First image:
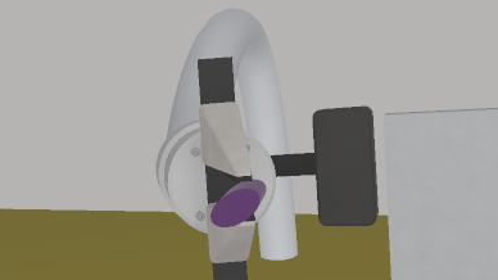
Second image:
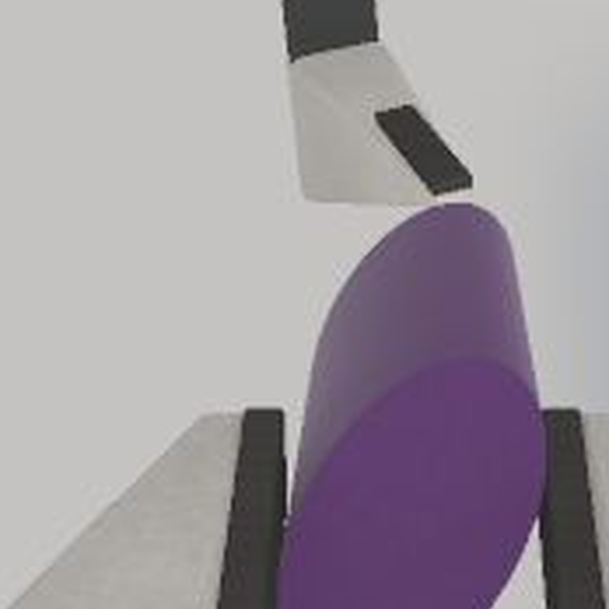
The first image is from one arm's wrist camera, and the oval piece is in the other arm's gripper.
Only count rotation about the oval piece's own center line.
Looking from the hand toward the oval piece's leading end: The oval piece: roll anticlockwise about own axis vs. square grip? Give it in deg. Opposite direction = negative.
-28

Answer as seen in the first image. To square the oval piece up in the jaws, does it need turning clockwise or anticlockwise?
clockwise

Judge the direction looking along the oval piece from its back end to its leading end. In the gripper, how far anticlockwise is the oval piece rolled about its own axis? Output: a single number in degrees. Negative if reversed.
-28
